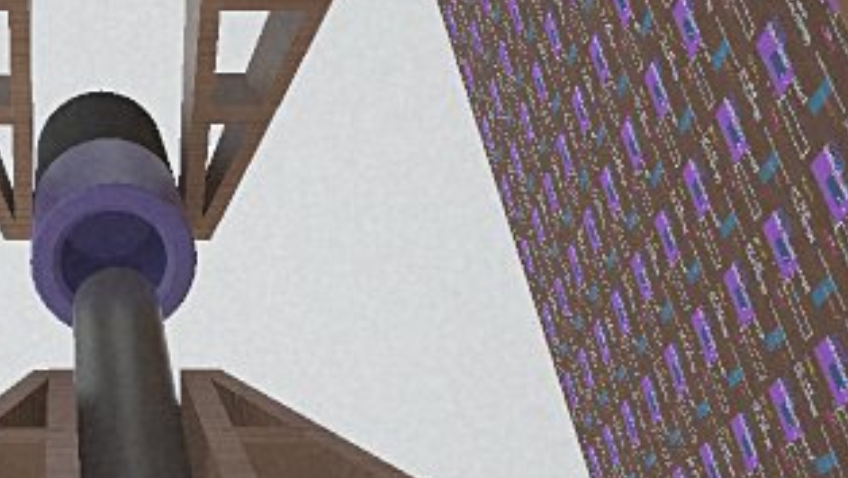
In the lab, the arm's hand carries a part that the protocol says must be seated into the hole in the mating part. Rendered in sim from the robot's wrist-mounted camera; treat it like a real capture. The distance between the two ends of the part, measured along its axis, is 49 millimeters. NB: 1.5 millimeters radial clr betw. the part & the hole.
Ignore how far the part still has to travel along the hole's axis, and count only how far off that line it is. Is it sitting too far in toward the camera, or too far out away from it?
Too far out away from it
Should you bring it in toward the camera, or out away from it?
In toward the camera
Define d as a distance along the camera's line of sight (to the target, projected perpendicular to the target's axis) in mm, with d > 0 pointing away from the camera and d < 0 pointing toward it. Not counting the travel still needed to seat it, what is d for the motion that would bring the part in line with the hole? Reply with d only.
-2.9
